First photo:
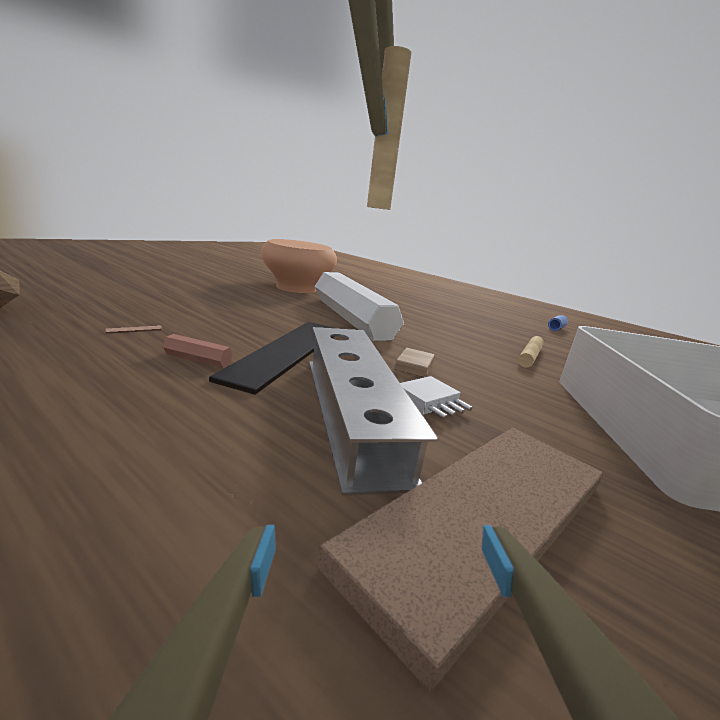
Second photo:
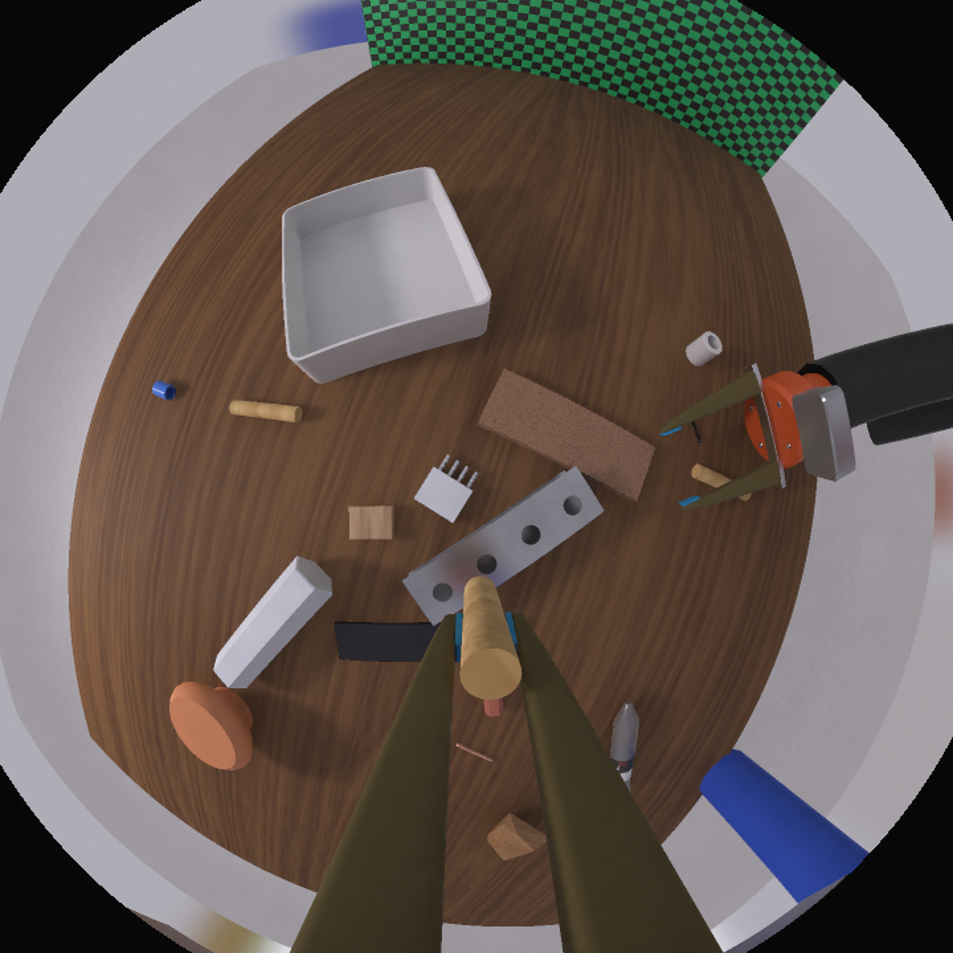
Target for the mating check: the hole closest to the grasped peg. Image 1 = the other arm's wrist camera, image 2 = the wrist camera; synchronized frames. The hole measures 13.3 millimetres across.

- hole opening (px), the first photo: (349, 356)
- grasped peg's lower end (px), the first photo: (378, 208)
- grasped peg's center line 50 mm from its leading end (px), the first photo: (391, 102)
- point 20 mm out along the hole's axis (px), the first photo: (353, 325)
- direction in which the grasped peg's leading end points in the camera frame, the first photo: [-0.12, 0.93, 0.34]
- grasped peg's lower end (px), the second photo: (480, 591)
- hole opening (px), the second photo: (487, 564)
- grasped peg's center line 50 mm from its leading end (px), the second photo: (486, 638)
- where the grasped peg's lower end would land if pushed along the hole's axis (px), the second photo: (473, 561)
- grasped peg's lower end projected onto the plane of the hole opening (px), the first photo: (358, 353)
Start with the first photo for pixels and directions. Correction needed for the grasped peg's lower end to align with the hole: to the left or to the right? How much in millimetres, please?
left, 5.1 mm
